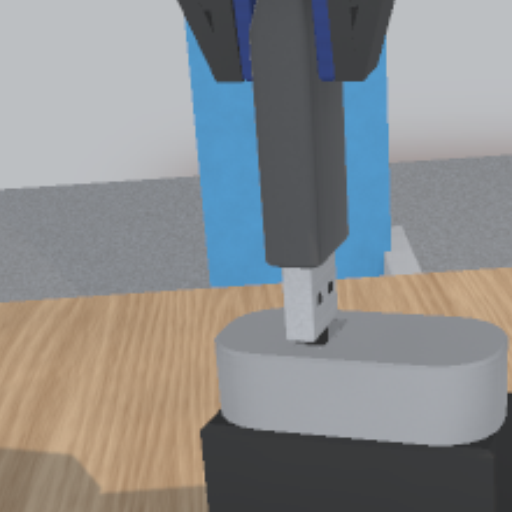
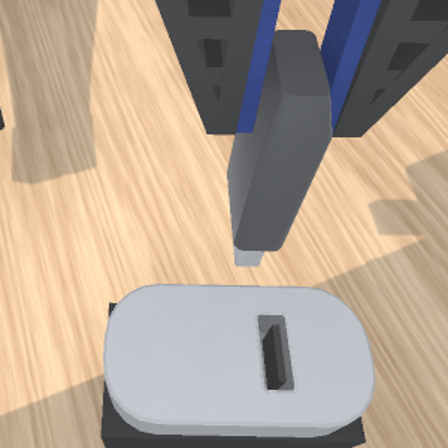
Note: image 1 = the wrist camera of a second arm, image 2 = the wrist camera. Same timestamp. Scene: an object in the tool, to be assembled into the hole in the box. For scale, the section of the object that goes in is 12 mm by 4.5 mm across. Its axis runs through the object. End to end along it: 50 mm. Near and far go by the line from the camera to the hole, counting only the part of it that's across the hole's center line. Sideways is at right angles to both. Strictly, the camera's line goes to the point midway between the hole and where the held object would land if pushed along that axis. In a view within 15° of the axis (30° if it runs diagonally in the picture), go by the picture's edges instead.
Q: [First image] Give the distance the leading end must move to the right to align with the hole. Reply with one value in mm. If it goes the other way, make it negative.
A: 1

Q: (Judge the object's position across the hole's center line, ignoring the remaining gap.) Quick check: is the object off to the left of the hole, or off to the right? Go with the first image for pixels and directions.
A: It's off to the left.

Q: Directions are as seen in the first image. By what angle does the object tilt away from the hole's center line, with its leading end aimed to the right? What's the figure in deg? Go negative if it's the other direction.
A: -0.1

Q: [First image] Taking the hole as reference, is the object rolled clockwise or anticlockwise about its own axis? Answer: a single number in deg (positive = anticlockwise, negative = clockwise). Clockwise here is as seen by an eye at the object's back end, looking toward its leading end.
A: 0.0

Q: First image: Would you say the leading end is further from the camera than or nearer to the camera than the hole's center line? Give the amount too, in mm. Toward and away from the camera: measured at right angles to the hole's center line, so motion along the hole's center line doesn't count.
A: Nearer, 19 mm

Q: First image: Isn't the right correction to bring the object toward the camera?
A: No

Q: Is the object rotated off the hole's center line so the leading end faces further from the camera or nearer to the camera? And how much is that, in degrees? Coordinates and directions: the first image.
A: Further, 1.0°

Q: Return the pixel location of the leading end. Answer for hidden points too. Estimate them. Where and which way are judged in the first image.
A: (312, 327)

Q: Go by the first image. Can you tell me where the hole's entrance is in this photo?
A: (320, 332)

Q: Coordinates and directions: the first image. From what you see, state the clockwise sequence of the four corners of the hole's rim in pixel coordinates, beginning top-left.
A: (317, 318), (345, 320), (323, 346), (293, 344)

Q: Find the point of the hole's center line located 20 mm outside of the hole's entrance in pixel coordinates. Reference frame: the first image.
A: (314, 215)

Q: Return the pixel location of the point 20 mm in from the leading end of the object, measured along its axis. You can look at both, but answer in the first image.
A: (305, 197)

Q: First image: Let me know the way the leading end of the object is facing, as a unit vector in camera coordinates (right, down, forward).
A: [0.06, 0.88, 0.46]

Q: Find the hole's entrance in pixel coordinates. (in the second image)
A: (275, 351)

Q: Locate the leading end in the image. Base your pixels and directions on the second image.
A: (243, 236)

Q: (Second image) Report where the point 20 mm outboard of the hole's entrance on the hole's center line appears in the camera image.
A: (300, 318)

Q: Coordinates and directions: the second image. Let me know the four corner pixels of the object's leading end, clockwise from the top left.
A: (229, 208), (252, 209), (259, 267), (234, 267)

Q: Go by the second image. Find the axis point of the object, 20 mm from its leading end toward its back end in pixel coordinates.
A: (260, 184)

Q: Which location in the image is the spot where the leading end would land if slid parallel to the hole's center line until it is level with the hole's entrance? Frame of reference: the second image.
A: (238, 253)

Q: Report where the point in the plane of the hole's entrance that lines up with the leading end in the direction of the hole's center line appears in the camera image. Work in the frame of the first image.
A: (315, 375)

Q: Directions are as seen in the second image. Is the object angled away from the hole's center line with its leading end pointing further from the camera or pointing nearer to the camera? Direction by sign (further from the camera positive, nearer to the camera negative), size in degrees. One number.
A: -0.6
